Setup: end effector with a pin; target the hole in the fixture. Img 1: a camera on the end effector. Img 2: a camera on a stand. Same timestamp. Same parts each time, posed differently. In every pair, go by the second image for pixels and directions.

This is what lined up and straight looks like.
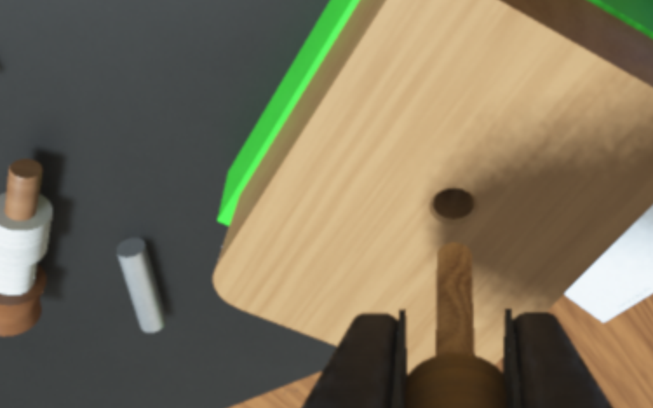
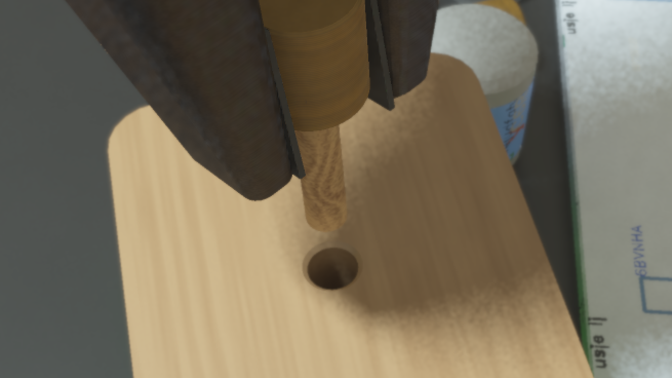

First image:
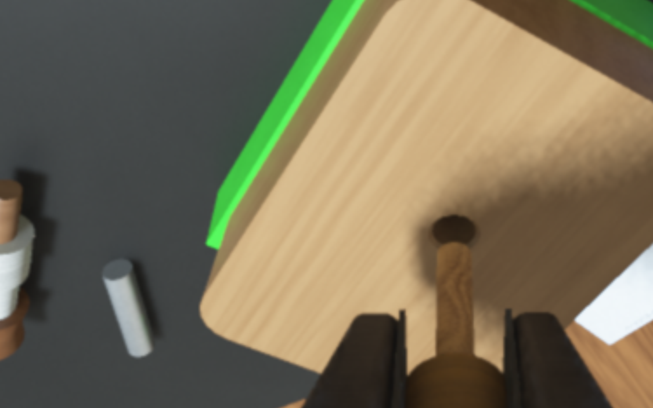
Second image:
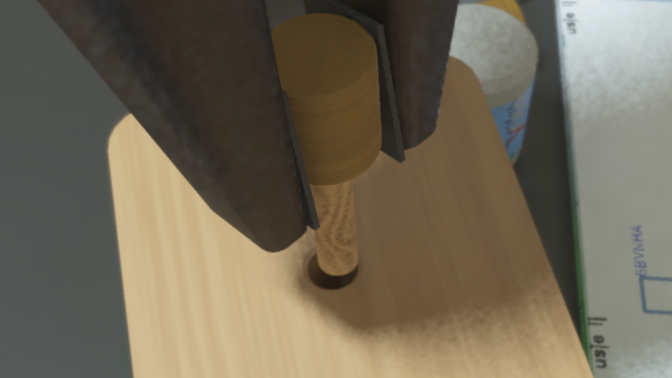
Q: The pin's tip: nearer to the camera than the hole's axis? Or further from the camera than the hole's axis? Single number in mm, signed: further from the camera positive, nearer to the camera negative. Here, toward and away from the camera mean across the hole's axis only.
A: -1.5

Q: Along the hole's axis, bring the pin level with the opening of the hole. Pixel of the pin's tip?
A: (339, 272)

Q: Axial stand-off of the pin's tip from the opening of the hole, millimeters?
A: 4.0 mm

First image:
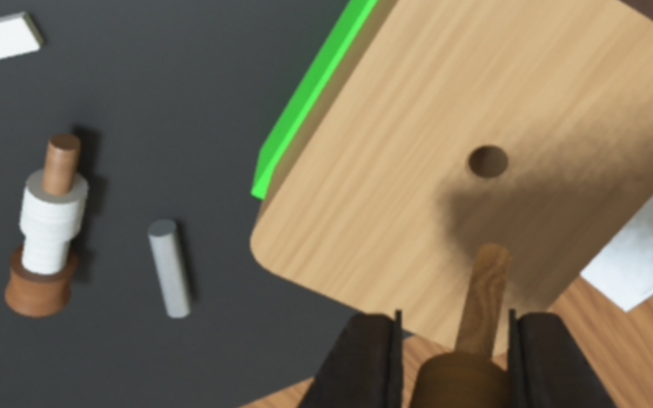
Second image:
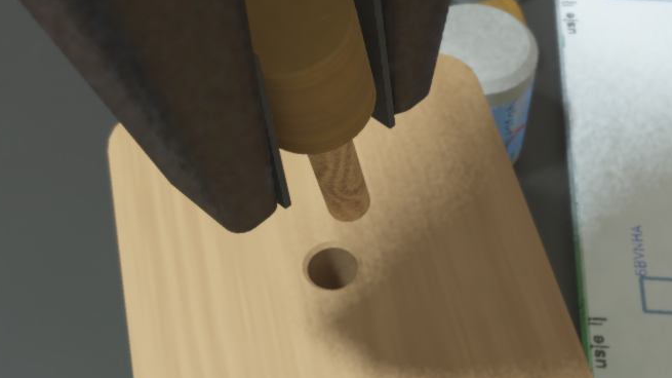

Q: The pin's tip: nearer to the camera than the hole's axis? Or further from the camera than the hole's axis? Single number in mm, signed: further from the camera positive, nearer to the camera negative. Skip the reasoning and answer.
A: -4.5

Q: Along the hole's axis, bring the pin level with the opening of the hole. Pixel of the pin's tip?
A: (356, 285)

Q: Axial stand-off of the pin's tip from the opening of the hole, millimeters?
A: 23.0 mm

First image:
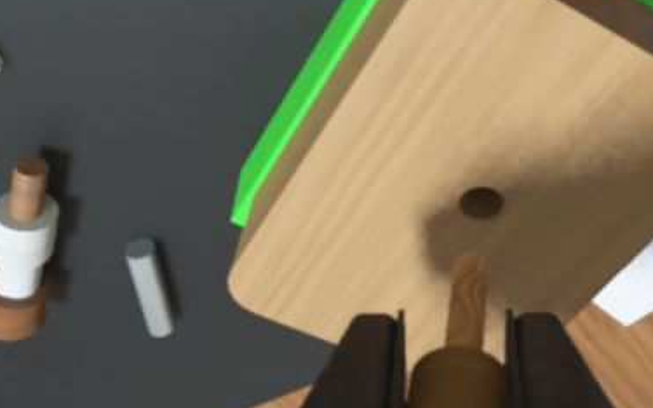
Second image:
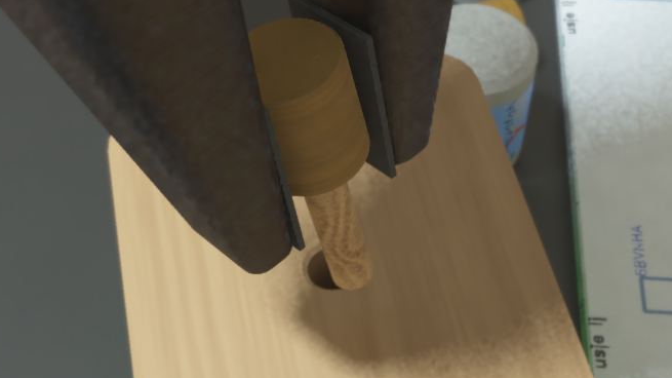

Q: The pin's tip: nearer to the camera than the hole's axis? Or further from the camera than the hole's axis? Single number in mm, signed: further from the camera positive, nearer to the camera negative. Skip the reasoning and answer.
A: -7.6

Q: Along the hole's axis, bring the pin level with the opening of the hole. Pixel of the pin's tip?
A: (355, 301)

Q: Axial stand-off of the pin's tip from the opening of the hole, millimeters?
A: 8.5 mm

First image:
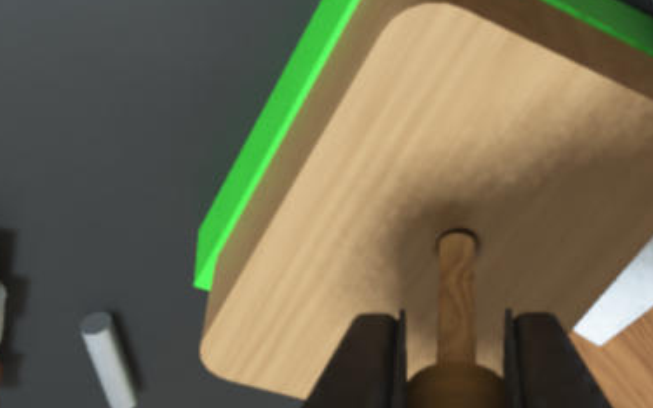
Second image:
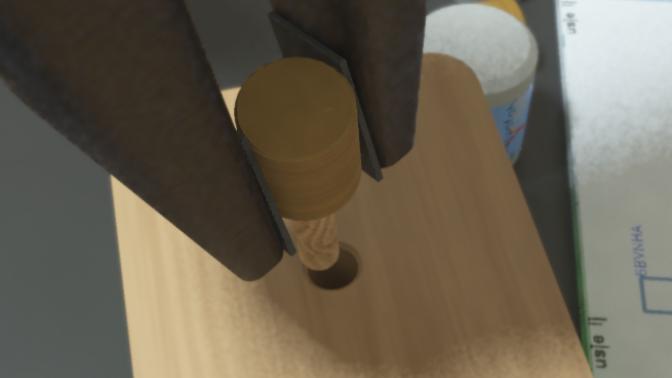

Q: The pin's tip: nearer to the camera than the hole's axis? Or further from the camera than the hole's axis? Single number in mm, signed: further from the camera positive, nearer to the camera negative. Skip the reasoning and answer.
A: +1.8

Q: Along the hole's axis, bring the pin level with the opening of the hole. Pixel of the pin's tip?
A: (320, 258)

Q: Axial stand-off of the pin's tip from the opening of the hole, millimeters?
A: 2.0 mm

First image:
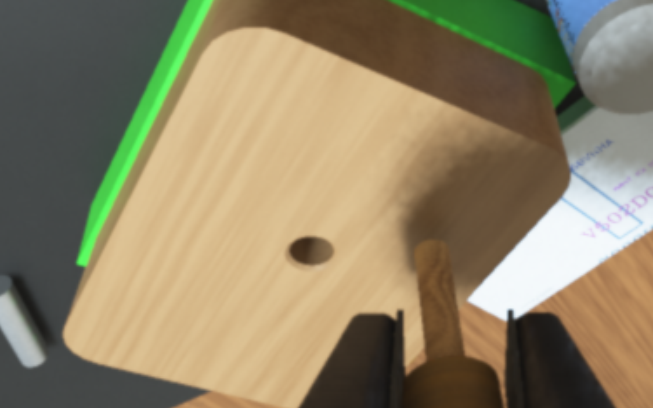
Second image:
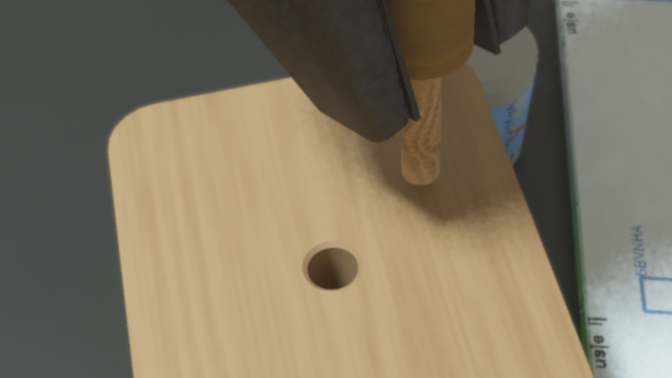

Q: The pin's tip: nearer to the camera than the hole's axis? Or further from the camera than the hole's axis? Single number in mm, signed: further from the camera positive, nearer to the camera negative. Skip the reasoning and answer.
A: +17.2

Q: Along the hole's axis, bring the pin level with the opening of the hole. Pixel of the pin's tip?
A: (420, 181)

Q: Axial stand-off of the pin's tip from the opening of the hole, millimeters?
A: 3.0 mm
